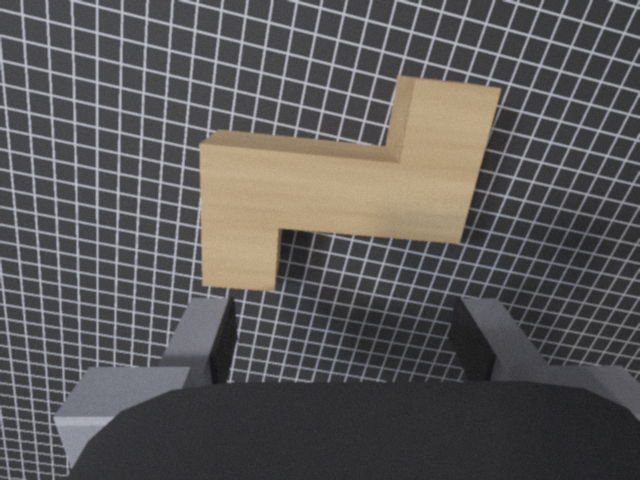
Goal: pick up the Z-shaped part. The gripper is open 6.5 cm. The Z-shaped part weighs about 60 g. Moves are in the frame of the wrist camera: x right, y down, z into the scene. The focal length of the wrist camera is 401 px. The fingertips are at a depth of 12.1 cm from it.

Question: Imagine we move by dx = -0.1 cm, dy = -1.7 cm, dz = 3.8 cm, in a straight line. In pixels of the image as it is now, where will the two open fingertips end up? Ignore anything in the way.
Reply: (254, 255) and (418, 256)

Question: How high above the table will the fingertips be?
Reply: 1.2 cm

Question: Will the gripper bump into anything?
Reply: Yes.
